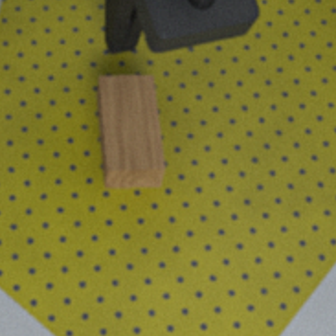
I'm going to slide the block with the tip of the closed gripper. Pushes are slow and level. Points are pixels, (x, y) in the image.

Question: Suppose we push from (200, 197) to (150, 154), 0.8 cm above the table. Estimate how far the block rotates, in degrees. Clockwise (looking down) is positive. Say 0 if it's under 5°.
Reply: 21
